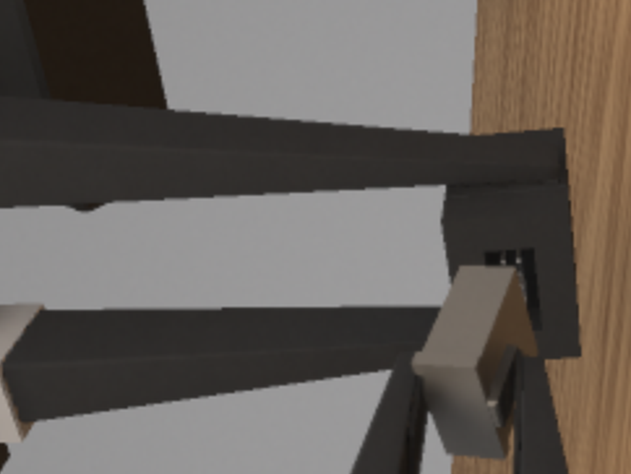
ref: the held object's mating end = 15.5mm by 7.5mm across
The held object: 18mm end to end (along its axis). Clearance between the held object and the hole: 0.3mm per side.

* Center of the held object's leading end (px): [501, 308]
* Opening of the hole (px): [513, 291]
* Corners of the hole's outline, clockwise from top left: [483, 251], [533, 247], [542, 330], [494, 333]
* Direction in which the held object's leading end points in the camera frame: [0.27, -0.69, 0.68]
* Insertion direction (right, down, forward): [0.02, -0.52, 0.85]
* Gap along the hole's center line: 31.3 mm
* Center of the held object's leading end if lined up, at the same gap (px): [509, 409]
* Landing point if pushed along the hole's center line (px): [506, 200]
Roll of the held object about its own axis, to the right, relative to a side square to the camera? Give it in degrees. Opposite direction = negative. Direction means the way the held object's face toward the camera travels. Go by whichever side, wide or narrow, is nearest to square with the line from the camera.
-27.0
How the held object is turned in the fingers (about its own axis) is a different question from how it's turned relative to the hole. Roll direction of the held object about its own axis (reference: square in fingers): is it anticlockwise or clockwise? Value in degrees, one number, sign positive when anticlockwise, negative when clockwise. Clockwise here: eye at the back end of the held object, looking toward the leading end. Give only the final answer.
13.5
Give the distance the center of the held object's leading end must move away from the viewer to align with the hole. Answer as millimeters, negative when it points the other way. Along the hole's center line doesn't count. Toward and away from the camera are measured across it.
16.9
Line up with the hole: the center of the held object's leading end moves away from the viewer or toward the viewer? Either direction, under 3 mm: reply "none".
Away
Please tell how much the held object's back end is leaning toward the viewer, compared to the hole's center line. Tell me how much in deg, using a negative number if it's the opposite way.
-14.1
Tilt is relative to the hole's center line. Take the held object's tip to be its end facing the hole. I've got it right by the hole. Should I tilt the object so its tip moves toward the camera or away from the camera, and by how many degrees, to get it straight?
Tip away from the camera, 14.1°
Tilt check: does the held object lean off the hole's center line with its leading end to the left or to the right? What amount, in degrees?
13.8° right
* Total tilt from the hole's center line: 19.7°
